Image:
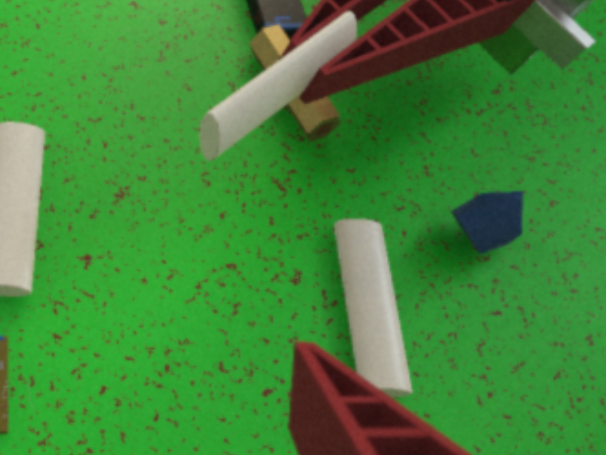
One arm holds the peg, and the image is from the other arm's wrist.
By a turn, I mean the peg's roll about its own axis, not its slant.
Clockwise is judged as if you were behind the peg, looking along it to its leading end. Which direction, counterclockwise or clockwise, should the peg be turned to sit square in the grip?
counterclockwise
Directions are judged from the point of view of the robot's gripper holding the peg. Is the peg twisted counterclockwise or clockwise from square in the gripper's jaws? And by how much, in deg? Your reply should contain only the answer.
clockwise, 19°
